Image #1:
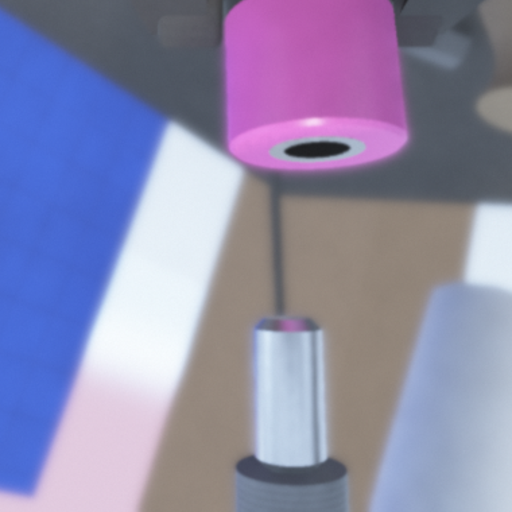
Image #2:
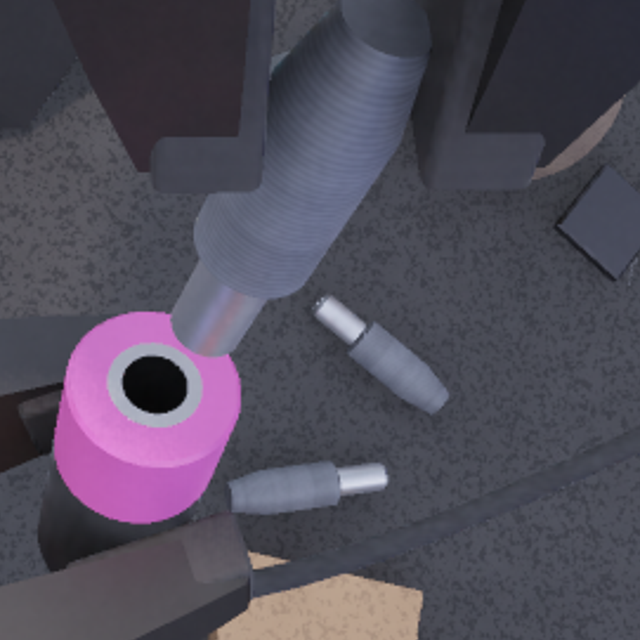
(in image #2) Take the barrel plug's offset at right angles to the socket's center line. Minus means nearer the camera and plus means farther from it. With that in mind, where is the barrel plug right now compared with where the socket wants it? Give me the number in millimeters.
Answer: -2.4 mm
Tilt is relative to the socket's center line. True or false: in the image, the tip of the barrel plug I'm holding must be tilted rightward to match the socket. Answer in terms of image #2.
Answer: True
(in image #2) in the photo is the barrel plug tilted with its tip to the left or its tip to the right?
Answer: left
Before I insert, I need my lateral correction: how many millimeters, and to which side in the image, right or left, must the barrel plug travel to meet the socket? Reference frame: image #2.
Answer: 2.2 mm, left
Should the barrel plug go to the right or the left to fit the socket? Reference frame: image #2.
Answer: It should go to the left.
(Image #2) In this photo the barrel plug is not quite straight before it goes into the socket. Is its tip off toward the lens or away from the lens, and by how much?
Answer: Toward the lens, 4°
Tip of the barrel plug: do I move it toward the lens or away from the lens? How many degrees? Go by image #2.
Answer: Away from the lens, 4°
